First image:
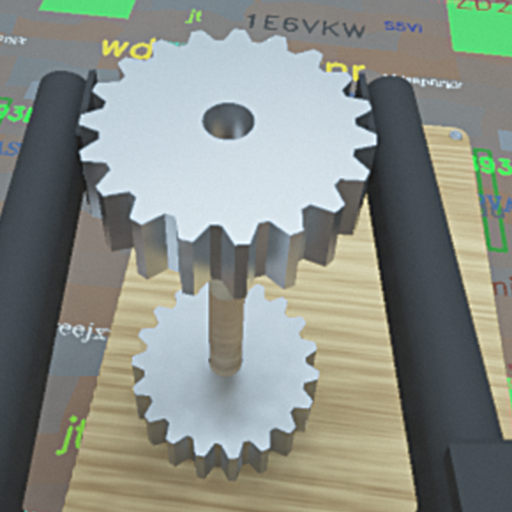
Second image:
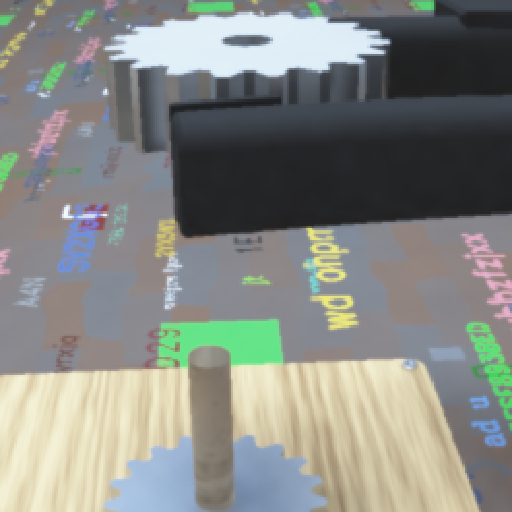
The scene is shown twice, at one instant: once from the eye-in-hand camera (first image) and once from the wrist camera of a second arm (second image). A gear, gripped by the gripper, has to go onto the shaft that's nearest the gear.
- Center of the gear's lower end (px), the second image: (248, 119)
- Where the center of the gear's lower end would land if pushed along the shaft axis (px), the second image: (253, 352)
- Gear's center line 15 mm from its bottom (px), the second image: (247, 41)
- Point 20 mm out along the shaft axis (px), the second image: (205, 270)

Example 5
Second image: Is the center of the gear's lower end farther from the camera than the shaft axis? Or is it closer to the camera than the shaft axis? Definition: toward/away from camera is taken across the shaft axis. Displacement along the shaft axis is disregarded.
Farther

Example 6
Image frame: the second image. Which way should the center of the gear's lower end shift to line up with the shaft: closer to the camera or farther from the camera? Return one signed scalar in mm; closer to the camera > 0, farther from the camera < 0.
1.0
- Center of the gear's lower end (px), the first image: (227, 177)
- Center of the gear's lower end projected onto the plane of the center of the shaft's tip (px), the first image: (225, 318)
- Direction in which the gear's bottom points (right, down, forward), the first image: [-0.03, 0.75, 0.66]
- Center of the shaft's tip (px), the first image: (227, 283)
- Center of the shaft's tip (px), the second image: (209, 356)
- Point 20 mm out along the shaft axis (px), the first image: (227, 234)
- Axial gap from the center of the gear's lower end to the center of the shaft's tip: 50.9 mm
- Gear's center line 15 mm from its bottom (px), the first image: (228, 121)
